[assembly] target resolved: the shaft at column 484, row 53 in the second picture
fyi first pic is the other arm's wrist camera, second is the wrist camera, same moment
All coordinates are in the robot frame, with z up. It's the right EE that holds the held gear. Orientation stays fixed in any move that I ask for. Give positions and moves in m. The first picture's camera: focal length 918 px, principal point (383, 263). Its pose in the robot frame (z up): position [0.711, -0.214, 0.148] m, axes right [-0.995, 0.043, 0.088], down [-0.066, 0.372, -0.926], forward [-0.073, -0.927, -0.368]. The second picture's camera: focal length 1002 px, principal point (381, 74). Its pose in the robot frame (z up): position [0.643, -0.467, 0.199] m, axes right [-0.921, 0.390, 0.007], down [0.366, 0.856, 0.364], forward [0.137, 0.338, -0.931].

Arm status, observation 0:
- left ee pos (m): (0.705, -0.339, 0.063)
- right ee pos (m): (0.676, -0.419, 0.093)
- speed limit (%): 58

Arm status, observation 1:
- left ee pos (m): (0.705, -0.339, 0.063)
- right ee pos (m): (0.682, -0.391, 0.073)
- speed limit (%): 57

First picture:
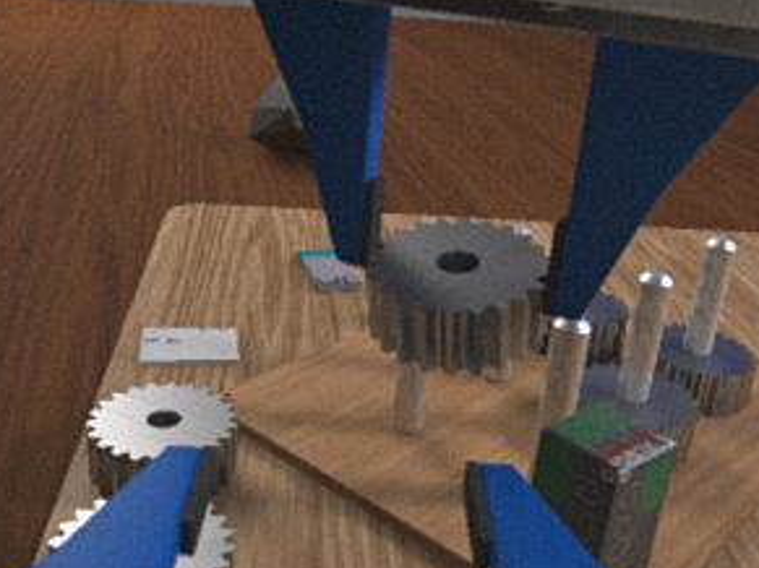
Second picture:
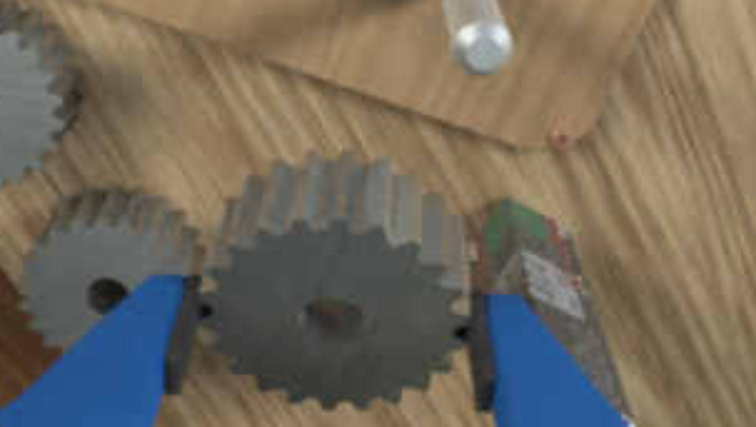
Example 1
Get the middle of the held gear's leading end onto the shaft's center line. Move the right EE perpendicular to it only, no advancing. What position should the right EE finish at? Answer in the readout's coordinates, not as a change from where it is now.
(0.651, -0.410, 0.073)
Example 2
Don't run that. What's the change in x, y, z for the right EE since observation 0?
(0.006, 0.028, -0.020)
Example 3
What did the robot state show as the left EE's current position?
(0.705, -0.339, 0.063)
